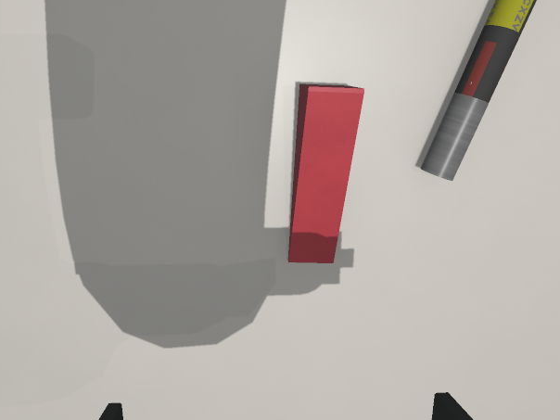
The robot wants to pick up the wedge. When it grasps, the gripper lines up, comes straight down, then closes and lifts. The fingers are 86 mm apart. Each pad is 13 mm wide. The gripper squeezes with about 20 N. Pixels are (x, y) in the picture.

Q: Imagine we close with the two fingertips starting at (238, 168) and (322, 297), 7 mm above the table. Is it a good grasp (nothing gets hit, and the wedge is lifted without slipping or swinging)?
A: No
